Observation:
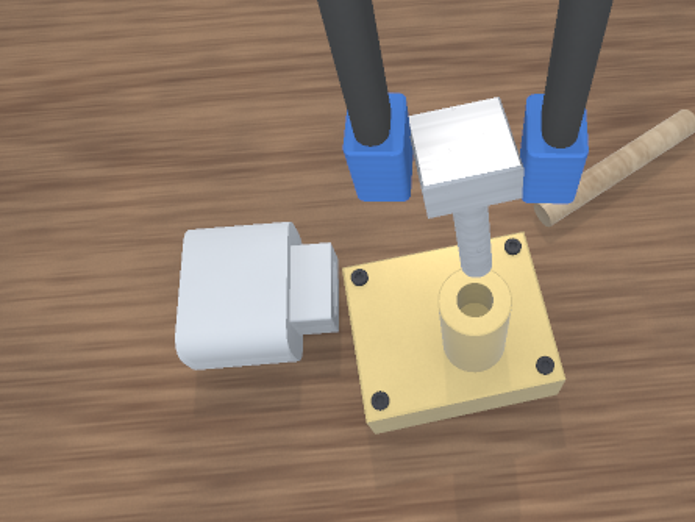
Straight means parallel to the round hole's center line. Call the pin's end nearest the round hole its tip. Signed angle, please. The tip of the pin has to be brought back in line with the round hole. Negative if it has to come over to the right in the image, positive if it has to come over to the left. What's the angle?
4.3°
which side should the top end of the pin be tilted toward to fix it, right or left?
right
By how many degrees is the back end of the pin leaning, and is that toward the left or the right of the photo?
4.3°, toward the left.
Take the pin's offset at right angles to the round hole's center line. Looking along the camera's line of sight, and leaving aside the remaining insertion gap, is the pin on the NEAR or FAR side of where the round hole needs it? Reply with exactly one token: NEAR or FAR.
FAR
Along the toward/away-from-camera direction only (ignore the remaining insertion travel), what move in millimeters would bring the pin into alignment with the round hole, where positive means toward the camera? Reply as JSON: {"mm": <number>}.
{"mm": 2.0}
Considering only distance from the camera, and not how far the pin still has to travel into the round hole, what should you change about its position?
Move it closer to the camera
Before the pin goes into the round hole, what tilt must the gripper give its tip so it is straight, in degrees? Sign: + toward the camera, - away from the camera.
-8.3°
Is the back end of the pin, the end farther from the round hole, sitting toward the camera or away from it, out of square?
Away from it
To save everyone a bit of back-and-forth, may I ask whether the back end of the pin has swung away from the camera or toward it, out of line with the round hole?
Away
